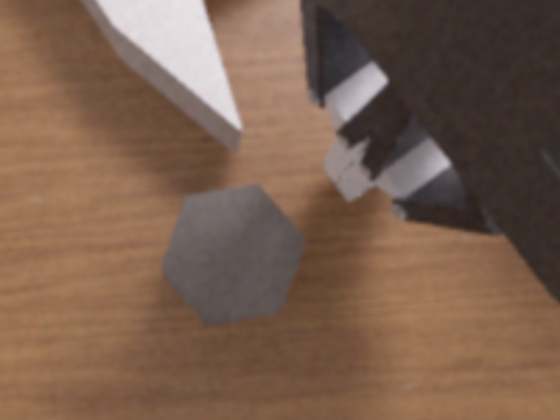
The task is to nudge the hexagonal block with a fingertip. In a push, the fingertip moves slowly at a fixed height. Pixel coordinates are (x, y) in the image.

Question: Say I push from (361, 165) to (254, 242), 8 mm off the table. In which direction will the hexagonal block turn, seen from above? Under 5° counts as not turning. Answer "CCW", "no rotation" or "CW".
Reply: no rotation
